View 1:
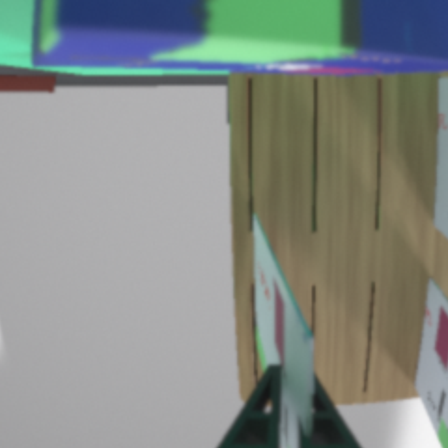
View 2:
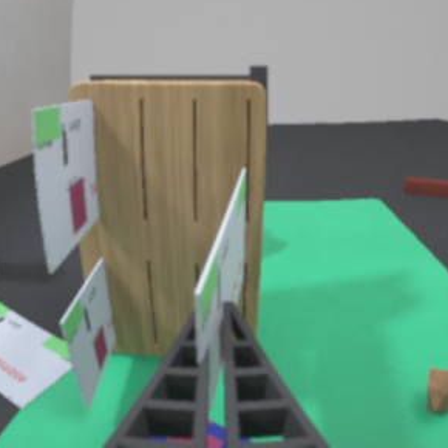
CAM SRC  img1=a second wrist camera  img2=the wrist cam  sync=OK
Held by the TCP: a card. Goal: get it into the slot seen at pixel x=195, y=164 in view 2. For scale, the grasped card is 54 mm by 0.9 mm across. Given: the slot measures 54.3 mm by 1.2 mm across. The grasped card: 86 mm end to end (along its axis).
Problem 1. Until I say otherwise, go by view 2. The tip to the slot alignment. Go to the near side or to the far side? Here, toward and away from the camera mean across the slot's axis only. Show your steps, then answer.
View 2: tip at (243, 226), slot at (195, 164)
View 1: tip at (256, 284), slot at (312, 344)
Let g be the gap along the axis, d the offset away from view 2's camera, and s the offset to the right in view 2
s ≈ 20.0 mm
In view 2 it looks 21.9 mm out along the axis: 0.25 g + 0.93 d - 0.26 s = 21.9
In view 1 it looks -24.1 mm out along the axis: 0.56 g - 0.83 d - 0.05 s = -24.1
Solving: g = 1.4 mm, d = 28.8 mm
So: Near side
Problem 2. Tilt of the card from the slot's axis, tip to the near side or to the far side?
Near side
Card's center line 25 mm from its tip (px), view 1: (265, 314)
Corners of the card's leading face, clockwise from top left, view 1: (253, 217), (256, 217), (259, 342), (257, 342)
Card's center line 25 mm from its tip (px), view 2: (236, 254)
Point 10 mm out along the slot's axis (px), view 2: (193, 170)
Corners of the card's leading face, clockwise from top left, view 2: (243, 171), (245, 171), (243, 273), (241, 273)
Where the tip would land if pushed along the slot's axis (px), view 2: (243, 225)
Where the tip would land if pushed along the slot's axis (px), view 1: (256, 282)
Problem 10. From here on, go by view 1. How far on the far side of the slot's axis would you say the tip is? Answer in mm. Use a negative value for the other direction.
-27.7
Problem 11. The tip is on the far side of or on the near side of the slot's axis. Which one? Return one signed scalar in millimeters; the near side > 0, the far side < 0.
27.7
